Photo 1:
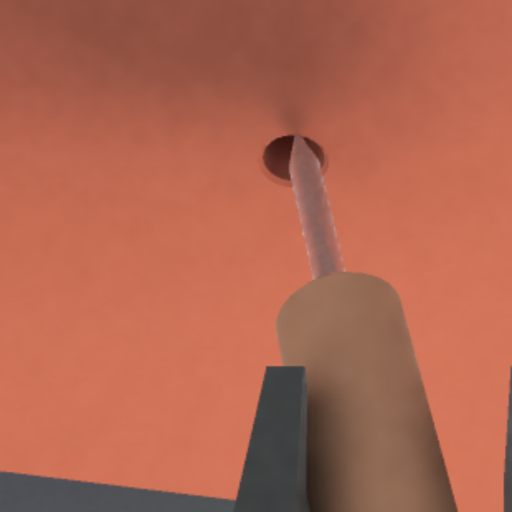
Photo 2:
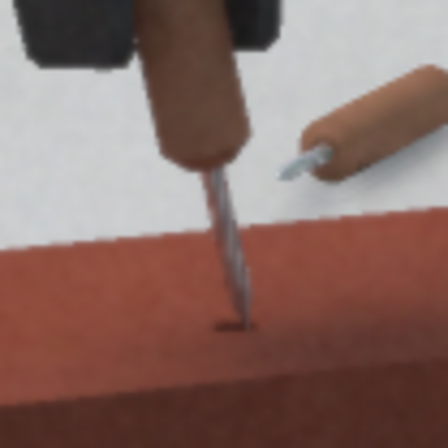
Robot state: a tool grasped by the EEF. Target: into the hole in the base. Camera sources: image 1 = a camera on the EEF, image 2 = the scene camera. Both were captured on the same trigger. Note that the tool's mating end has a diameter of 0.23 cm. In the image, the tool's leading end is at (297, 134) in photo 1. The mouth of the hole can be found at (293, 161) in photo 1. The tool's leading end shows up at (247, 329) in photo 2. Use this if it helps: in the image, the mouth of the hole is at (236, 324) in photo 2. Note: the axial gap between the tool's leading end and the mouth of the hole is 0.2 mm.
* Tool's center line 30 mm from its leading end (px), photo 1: (373, 469)
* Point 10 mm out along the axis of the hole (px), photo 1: (286, 258)
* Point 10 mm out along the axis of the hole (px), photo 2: (233, 217)
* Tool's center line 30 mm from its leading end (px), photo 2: (178, 17)
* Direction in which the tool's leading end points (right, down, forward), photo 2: [0.18, 0.96, 0.21]
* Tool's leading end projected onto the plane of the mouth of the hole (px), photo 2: (247, 331)
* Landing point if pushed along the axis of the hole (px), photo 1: (297, 132)

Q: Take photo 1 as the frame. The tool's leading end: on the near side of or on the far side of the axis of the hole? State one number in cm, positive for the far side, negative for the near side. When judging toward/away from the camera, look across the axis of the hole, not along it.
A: -0.3

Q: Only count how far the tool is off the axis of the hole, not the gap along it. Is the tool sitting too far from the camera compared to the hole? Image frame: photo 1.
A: No

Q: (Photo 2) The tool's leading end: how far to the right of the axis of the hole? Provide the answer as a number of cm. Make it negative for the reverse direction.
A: 0.1

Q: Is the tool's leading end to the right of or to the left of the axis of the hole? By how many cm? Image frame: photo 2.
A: Right, 0.1 cm
